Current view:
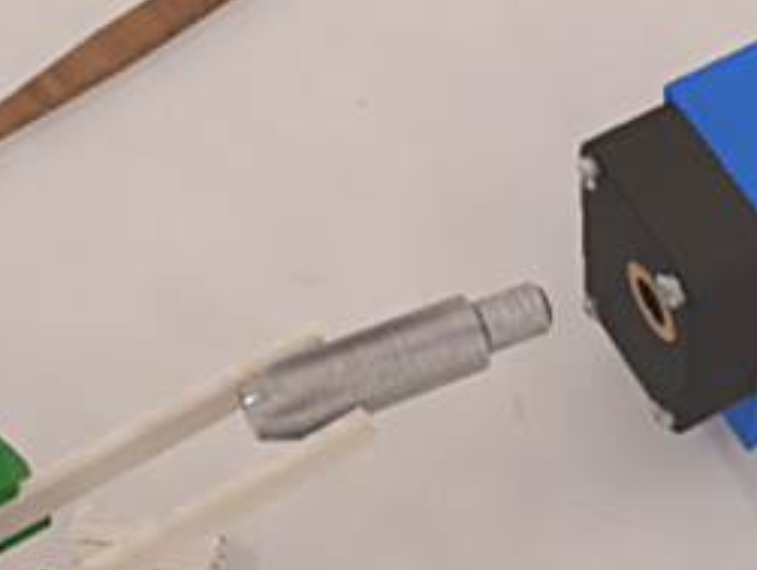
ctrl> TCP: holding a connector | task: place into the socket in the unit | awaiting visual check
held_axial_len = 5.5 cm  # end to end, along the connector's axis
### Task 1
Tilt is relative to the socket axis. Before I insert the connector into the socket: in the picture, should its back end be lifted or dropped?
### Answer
Dropped
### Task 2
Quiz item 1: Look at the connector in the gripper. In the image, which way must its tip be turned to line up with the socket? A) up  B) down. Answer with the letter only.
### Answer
A
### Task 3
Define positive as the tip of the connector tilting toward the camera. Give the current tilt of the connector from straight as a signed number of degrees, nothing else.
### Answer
-6
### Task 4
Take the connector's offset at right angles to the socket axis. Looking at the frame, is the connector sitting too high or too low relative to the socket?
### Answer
Too high
